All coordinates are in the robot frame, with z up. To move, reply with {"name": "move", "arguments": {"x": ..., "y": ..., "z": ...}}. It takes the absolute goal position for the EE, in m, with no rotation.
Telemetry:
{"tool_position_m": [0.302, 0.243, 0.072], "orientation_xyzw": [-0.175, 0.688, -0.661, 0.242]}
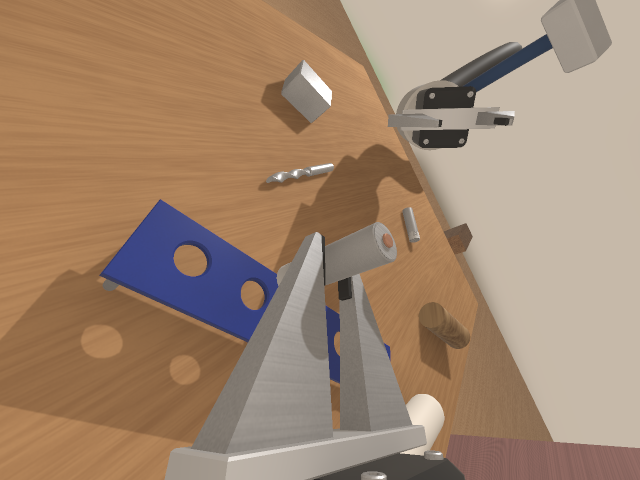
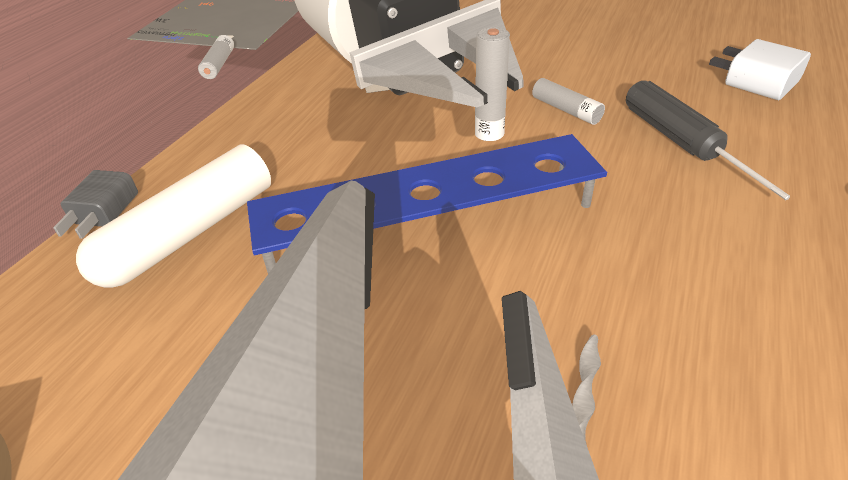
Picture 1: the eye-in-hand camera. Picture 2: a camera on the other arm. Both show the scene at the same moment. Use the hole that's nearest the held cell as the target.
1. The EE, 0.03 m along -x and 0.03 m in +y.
{"name": "move", "arguments": {"x": 0.272, "y": 0.273, "z": 0.072}}
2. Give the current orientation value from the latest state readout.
[-0.175, 0.688, -0.661, 0.242]
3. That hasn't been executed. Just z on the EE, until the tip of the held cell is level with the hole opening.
{"name": "move", "arguments": {"x": 0.302, "y": 0.243, "z": 0.047}}
